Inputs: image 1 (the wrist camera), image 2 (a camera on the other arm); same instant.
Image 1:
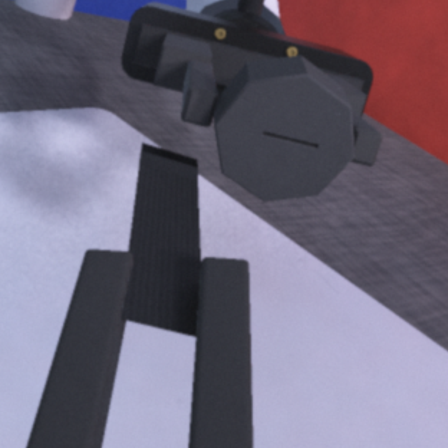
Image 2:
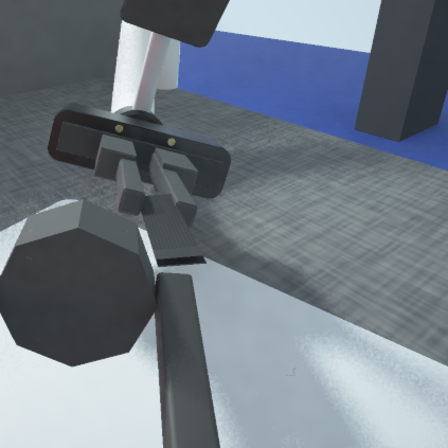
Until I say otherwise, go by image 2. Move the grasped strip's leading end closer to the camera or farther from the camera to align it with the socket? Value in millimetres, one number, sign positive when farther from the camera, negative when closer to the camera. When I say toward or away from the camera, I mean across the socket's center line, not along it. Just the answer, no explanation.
-9.4
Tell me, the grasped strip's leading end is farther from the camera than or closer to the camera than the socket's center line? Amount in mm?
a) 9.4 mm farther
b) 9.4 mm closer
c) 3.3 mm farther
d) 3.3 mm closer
a
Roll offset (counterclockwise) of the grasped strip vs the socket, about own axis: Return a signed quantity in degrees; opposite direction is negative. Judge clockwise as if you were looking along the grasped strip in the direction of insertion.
-7
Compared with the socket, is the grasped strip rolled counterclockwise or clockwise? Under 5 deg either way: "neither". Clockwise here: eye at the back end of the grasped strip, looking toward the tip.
clockwise
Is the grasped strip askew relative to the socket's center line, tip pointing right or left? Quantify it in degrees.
5 deg right
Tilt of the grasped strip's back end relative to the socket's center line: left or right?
left
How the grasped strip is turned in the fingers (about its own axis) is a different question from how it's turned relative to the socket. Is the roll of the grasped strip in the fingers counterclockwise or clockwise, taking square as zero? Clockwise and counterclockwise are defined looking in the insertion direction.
clockwise
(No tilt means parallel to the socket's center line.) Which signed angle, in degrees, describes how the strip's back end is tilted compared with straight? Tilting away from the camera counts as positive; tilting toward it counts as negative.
+3°
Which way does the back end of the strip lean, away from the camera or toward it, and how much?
Away from the camera, 3 degrees.
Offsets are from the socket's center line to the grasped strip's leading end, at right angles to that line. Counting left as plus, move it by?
30.7 mm
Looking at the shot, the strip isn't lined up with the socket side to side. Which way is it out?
Right
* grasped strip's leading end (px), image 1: (169, 151)
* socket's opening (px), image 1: (290, 140)
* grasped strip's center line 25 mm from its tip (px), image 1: (167, 211)
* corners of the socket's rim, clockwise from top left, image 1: (263, 132), (318, 145), (316, 148), (262, 135)
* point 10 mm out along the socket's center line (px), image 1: (294, 157)
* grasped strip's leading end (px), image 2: (182, 264)
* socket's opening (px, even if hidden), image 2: (76, 262)
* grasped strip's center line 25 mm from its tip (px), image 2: (167, 228)
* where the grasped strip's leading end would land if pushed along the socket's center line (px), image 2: (187, 287)
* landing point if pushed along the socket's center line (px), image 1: (173, 132)
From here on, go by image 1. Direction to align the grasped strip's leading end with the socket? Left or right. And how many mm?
31.9 mm right
